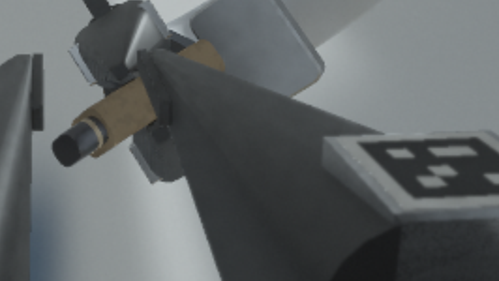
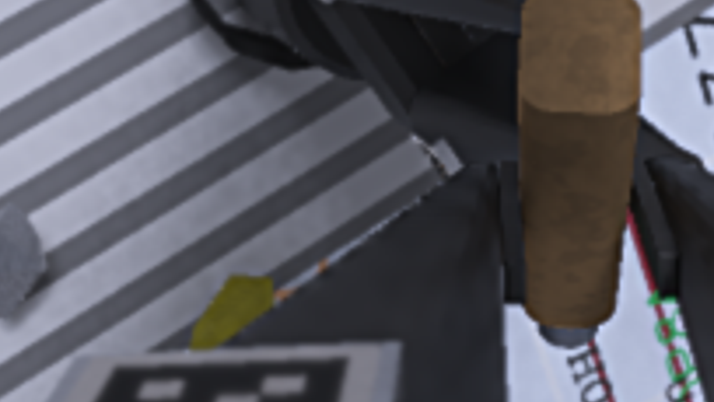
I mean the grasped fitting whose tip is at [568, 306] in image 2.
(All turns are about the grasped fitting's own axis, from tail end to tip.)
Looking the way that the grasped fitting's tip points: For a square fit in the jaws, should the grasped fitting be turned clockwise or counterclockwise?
Counterclockwise
